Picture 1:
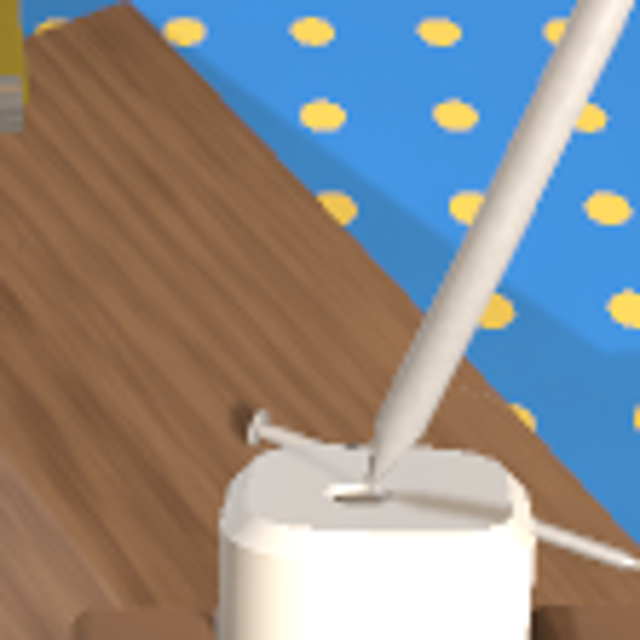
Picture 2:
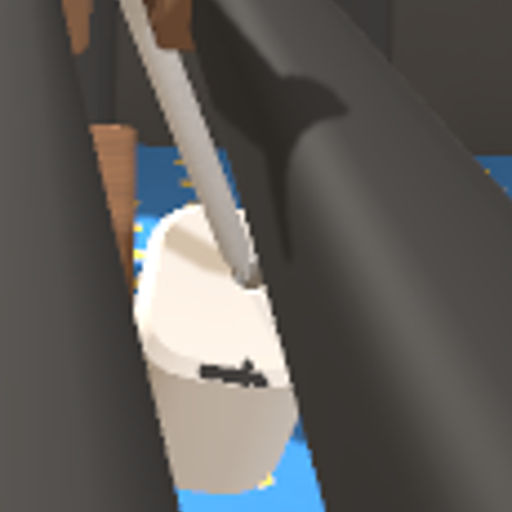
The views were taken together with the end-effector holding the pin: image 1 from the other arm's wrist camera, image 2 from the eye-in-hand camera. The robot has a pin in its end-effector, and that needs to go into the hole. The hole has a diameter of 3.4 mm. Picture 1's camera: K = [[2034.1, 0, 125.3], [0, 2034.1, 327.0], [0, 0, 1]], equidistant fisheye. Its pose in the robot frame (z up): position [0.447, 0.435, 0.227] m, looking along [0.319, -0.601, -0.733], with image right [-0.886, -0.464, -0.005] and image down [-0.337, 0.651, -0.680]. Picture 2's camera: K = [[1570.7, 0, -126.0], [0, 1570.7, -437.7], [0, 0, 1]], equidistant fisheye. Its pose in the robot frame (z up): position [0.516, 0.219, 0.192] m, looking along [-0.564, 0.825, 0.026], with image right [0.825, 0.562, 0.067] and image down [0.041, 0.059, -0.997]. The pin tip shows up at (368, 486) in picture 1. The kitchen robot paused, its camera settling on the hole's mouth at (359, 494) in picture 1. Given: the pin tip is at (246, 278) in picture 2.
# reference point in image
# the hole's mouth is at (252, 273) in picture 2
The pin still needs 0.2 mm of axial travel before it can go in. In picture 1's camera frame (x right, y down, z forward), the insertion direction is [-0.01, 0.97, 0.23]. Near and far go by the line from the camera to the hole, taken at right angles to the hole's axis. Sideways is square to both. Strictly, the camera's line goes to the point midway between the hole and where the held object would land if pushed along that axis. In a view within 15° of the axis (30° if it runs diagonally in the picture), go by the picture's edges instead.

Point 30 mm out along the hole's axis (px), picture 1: (374, 4)
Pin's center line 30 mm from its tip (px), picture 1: (582, 51)
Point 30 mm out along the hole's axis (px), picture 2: (306, 87)
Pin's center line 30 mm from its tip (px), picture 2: (165, 69)
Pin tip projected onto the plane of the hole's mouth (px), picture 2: (246, 279)
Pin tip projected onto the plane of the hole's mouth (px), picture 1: (368, 490)
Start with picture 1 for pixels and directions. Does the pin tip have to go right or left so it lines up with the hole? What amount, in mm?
Left, 0.5 mm
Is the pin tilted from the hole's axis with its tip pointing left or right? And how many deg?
Left, 23°
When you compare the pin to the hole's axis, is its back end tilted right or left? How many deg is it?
Right, 23°
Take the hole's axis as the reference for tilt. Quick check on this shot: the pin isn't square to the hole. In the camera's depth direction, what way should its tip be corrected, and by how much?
Toward the camera, 5°
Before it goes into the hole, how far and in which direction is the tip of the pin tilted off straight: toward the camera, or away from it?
5° away from the camera
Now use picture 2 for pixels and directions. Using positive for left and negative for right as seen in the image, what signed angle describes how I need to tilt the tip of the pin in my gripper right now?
23°
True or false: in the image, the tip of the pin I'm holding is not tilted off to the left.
True
